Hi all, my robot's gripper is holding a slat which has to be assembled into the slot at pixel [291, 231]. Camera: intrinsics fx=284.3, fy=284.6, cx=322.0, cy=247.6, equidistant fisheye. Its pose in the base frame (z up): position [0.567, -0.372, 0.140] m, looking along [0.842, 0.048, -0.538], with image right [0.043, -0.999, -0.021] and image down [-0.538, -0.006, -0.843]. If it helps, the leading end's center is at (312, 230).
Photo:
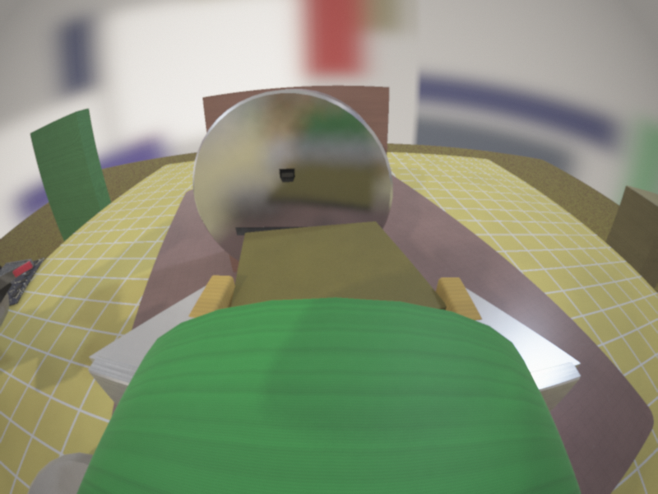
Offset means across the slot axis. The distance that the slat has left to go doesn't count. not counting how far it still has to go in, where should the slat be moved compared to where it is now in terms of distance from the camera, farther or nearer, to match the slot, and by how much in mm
farther, 12.9 mm
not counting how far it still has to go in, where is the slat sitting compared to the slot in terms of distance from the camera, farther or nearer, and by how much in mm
nearer, 12.9 mm
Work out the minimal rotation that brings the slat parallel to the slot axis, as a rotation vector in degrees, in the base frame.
[0, -6, -12]
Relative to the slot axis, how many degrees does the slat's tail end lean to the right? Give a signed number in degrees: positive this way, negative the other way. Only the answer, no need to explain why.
10
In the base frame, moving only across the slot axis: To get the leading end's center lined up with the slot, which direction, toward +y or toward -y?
+y
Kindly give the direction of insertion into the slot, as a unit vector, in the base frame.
[1.00, 0.00, 0.00]
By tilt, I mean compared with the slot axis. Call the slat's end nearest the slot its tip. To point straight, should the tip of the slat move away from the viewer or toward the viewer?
toward
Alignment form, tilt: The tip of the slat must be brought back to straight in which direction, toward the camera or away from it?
The tip must be brought back 8° toward the camera.
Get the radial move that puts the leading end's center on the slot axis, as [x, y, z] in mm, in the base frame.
[0.0, 13.7, -9.8]
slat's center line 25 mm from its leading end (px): (319, 253)
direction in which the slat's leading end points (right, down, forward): [-0.16, -0.44, 0.88]
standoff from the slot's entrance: 17.2 mm
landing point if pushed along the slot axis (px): (314, 216)
